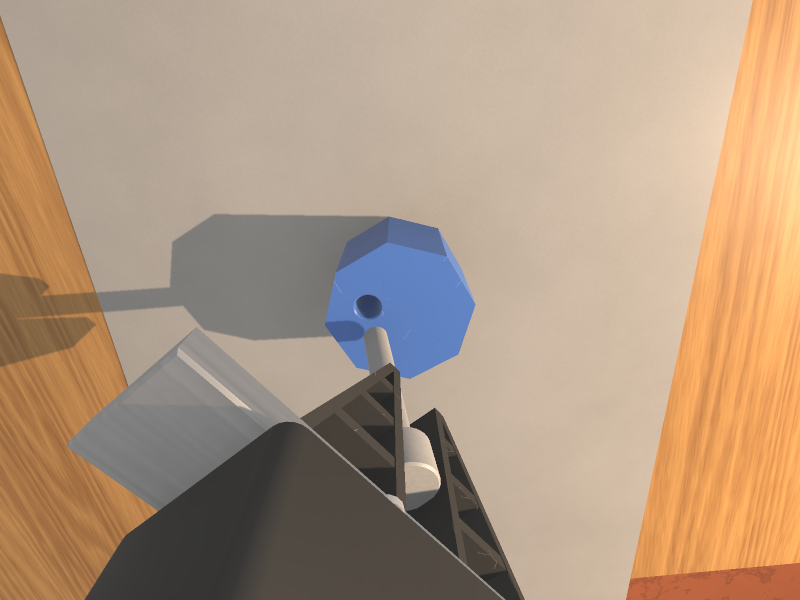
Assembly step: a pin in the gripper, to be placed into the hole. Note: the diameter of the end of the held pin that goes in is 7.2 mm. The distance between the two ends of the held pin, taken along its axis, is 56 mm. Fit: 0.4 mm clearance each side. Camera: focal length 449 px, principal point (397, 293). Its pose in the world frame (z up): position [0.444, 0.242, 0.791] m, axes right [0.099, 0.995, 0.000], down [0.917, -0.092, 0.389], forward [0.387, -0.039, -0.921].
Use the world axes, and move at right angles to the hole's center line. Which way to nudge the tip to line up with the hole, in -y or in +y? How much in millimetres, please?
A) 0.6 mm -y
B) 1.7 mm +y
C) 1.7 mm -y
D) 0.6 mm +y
C
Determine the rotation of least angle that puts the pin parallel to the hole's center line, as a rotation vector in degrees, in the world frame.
[8, -6, 0]
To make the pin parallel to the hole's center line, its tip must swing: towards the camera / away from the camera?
away
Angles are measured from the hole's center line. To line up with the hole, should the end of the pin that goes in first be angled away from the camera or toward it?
away
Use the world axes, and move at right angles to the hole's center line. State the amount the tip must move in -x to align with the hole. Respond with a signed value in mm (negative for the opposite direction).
8.1
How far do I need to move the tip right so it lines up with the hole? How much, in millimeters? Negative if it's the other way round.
-3.4
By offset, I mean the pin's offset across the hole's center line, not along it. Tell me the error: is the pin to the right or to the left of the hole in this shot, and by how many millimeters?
To the right, 3.4 millimeters
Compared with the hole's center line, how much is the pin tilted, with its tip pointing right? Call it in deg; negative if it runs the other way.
-10
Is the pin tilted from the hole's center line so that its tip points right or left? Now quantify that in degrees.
10° left
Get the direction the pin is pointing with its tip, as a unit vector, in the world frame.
[-0.10, -0.15, -0.98]
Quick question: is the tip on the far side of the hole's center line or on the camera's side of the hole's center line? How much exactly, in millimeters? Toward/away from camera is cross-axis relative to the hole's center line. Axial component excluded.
7.5 mm to the far side
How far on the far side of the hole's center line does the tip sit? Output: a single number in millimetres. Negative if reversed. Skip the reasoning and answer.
7.5
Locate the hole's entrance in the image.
(367, 307)
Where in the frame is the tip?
(375, 336)
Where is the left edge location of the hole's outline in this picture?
(354, 305)
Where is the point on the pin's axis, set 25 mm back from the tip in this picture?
(386, 389)
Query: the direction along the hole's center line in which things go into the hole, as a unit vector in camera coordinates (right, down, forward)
[0.00, -0.39, 0.92]
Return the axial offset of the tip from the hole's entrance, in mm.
4.3
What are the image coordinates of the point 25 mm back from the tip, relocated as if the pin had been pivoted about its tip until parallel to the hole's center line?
(371, 383)
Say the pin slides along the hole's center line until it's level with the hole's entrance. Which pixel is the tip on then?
(376, 330)
